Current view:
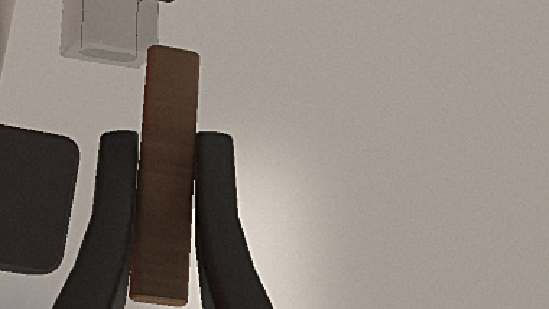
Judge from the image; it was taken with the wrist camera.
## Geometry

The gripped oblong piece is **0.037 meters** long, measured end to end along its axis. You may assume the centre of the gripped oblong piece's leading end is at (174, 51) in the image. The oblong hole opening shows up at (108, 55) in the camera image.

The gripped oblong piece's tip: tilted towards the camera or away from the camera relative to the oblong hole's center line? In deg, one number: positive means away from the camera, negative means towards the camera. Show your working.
If it were straight, the gripped oblong piece would be seen about 69° from end-on
It's seen about 65° from end-on
Its rear end leans 69 - 65 = 4° towards the camera, so its tip points away from the camera
Final answer: +4
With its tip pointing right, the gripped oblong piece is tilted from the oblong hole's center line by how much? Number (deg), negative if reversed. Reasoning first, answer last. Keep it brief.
Tip at (174, 51)
30 mm back along its center line: (161, 248)
If it were straight, that would be at (171, 252)
The difference has a component of 10.3 px left
At about 7.23 px/mm, that's 10.3 / 7.23 = 1.4 mm
Its rear end leans asin(1.4 / 30) = 3° that way, so its tip points right
Final answer: +3
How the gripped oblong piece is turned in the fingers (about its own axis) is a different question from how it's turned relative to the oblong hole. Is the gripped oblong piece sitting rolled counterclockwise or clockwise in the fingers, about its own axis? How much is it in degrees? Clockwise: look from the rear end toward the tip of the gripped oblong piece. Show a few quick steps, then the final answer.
Across its tip, its midline runs from (148, 46) to (199, 56)
Square in the fingers, that would run from (147, 49) to (200, 52)
So it's rolled about 18° clockwise
Final answer: 18 deg clockwise
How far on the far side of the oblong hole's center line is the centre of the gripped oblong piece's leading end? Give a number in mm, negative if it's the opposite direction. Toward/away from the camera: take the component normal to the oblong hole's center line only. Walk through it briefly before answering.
Tip at (174, 51), oblong hole at (108, 55)
Gap along the axis ≈ 0.4 mm
Pushed straight in, it lands at (174, 48)
Its miss has a component of 7.9 px towards the camera
Scale that way ≈ 2.39 px/mm
Offset = 7.9 / 2.39 = 3.3 mm
Final answer: -3.3
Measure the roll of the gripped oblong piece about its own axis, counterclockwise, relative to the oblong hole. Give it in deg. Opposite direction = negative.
+4
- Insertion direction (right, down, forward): [0.00, -0.90, 0.44]
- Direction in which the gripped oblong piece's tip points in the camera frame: [0.05, -0.87, 0.49]
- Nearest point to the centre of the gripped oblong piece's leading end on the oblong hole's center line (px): (108, 57)
